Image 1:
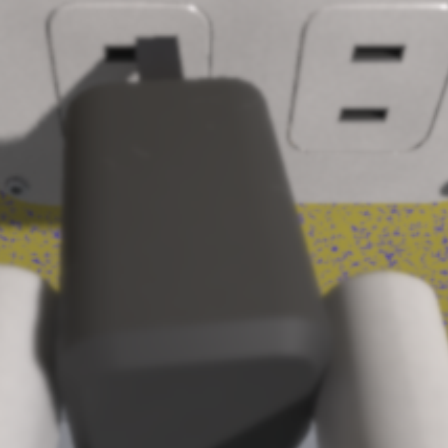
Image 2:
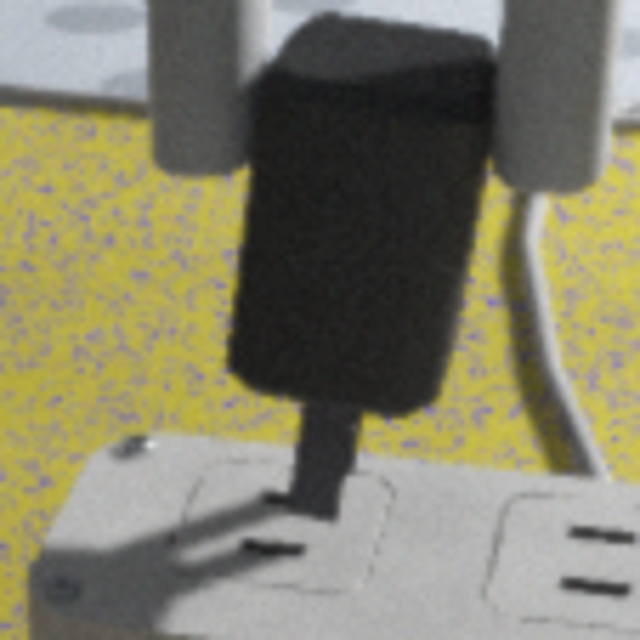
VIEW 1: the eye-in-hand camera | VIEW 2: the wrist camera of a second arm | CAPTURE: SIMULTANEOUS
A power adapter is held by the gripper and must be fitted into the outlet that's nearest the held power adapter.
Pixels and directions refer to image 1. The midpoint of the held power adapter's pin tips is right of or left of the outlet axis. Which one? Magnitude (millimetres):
Right, 3.8 mm
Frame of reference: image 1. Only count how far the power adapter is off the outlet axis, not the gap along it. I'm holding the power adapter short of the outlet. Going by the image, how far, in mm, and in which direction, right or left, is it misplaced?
3.8 mm, right
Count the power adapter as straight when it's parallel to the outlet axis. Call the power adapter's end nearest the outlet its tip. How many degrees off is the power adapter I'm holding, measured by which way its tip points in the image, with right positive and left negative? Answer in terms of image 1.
-5°
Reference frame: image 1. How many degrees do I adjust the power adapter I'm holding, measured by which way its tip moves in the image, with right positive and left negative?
5°
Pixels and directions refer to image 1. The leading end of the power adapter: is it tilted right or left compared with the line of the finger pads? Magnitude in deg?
Left, 7°
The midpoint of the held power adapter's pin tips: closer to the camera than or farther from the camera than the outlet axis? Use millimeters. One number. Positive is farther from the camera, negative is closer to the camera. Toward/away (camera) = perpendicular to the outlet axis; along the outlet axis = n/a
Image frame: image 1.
-4.6
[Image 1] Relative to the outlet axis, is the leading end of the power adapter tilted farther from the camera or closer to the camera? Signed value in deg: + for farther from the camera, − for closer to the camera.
1
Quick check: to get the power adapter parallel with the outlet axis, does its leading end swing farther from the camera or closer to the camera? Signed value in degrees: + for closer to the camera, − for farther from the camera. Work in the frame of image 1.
1
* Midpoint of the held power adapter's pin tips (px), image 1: (157, 73)
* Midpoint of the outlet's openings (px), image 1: (132, 86)
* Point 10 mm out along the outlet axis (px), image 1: (129, 128)
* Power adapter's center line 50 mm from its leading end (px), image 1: (190, 364)
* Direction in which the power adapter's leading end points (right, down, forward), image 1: [-0.11, -0.69, 0.71]
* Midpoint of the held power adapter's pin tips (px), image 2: (320, 494)
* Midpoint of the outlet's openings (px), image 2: (280, 523)
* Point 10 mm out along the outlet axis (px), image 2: (283, 451)
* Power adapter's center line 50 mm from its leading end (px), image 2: (380, 110)
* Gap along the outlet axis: 2.3 mm
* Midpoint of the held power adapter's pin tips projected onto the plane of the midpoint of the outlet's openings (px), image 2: (319, 510)
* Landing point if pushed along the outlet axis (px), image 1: (157, 64)
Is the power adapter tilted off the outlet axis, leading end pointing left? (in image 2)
Yes
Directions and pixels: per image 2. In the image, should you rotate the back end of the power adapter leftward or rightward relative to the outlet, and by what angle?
Leftward, 5°
